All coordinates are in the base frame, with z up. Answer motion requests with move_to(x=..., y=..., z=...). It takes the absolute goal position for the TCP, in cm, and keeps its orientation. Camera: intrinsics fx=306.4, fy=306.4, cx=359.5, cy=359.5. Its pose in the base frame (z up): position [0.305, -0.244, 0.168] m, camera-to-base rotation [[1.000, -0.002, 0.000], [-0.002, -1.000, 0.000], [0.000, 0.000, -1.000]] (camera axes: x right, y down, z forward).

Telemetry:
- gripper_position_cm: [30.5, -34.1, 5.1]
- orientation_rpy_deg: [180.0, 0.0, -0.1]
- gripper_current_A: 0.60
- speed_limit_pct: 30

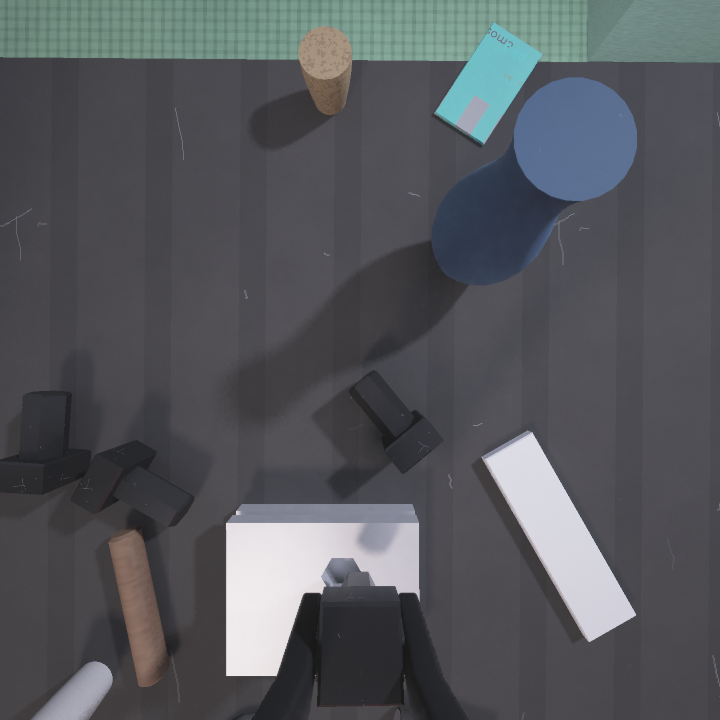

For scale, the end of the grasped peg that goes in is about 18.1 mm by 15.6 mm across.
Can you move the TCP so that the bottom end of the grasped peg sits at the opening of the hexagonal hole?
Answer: move_to(x=29.7, y=-34.4, z=3.8)
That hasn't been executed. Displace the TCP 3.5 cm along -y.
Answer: move_to(x=30.5, y=-37.6, z=5.1)
